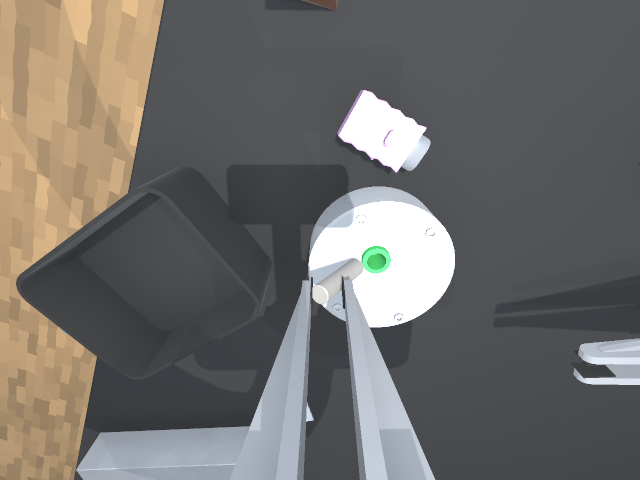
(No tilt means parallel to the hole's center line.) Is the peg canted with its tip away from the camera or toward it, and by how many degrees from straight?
Tip away from the camera, 16°
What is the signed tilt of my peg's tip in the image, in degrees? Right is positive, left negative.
28°
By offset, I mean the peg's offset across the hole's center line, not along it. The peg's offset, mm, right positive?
-12.7 mm
